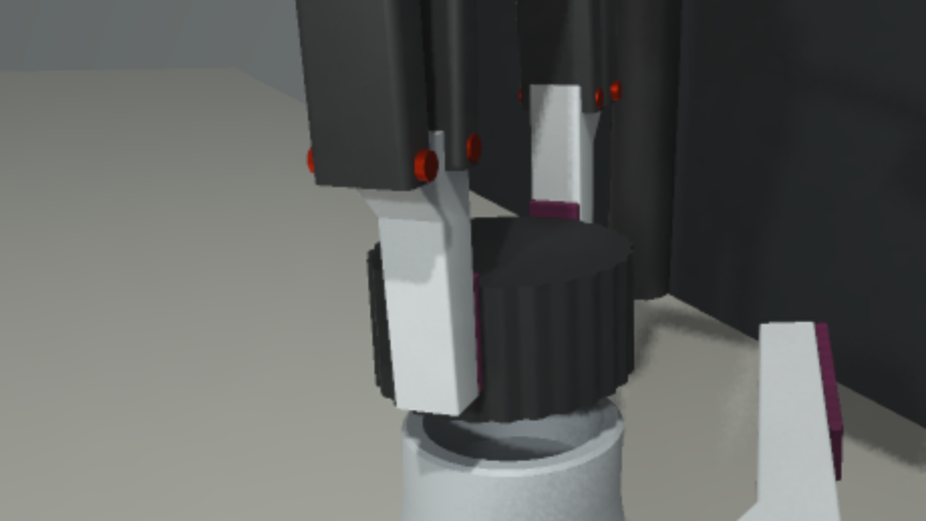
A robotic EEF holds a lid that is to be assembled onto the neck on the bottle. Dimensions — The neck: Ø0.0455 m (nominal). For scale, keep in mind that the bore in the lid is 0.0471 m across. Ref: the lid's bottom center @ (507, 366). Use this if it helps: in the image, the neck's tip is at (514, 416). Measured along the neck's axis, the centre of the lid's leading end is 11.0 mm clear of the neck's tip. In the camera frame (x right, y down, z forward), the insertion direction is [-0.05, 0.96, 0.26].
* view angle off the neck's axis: 63°
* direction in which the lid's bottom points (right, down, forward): [-0.01, 0.97, 0.25]
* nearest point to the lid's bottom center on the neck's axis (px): (515, 368)
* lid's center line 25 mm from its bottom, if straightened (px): (508, 250)
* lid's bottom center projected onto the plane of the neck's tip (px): (507, 415)

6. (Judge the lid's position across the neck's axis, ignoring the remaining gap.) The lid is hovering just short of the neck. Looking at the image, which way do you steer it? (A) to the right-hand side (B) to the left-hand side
A

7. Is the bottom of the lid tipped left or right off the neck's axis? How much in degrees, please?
right, 2°

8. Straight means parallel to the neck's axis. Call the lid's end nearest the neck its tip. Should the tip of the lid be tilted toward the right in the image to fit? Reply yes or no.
no

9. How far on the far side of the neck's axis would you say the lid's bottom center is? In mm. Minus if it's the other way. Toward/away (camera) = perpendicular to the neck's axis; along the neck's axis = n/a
0.8
